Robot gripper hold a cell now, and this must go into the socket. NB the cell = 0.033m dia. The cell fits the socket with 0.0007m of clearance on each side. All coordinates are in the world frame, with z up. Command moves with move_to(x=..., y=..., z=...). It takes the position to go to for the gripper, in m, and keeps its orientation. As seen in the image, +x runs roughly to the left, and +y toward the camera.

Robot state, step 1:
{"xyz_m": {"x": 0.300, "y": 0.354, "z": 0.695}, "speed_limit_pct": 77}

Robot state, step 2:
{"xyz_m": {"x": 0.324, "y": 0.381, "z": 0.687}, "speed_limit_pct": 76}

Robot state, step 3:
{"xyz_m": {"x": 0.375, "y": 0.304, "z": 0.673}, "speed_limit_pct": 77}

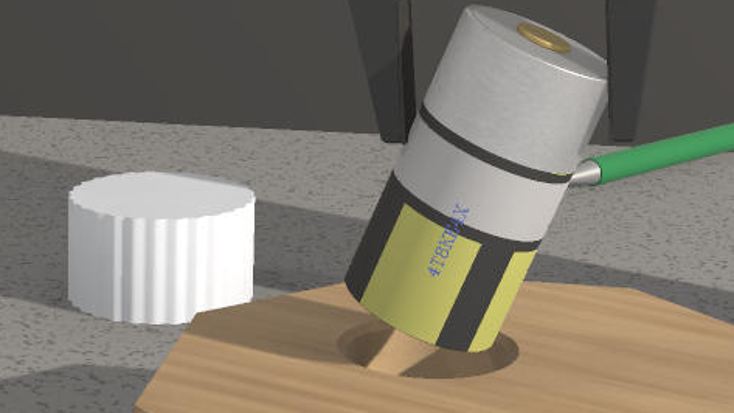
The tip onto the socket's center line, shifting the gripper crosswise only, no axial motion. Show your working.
Now at {"x": 0.375, "y": 0.304, "z": 0.673}
Move by {"x": -0.003, "y": -0.004, "z": 0.000}
x: 0.375 - 0.003 = 0.372
y: 0.304 - 0.004 = 0.300
z: 0.673 + 0.000 = 0.673
So: move_to(x=0.372, y=0.300, z=0.673)
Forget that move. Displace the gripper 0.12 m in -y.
move_to(x=0.375, y=0.184, z=0.673)
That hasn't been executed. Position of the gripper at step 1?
{"x": 0.300, "y": 0.354, "z": 0.695}
